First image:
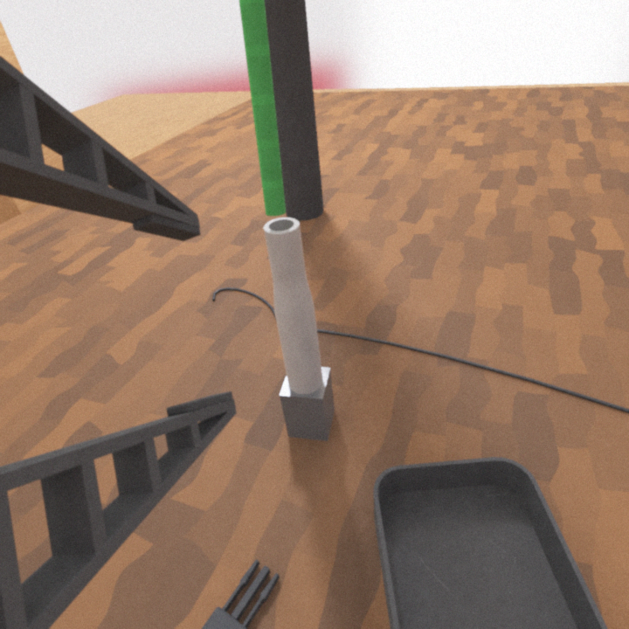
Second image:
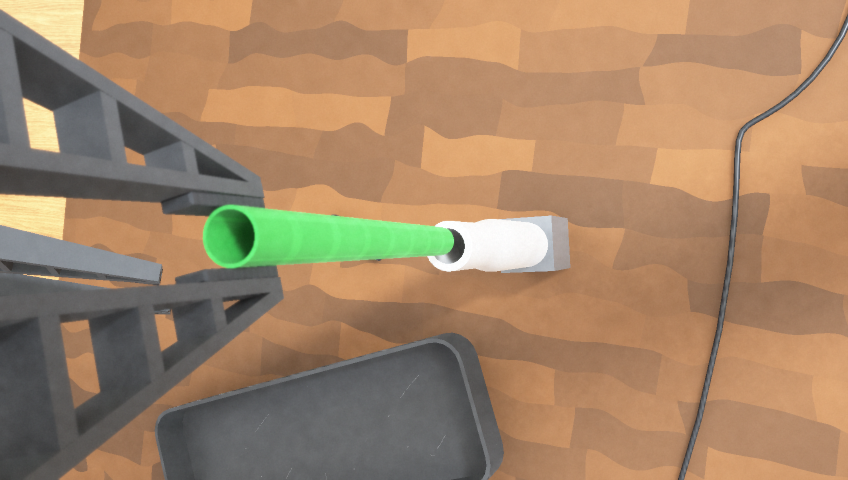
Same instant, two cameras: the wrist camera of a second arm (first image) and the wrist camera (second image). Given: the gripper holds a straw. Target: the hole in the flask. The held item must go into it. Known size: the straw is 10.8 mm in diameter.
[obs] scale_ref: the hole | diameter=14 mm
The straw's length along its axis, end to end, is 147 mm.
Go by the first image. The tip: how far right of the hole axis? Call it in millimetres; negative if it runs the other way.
-2
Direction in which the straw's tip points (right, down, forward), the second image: [0.27, 0.01, 0.96]
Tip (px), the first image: x=275, y=213
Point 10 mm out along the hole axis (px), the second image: x=438, y=246
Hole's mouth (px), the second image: x=447, y=246
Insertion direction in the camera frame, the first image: [0.10, 0.79, 0.60]
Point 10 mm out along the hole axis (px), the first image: x=278, y=207
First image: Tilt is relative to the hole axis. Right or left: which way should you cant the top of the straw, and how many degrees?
Left, 2.5 degrees
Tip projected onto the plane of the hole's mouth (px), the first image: x=277, y=225
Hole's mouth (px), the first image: x=281, y=225
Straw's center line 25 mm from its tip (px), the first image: x=270, y=164
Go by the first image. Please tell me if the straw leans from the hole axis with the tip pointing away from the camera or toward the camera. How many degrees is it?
7.0° toward
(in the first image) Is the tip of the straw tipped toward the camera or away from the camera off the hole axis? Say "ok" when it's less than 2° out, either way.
Toward
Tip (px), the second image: x=440, y=241
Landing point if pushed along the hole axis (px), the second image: x=446, y=241
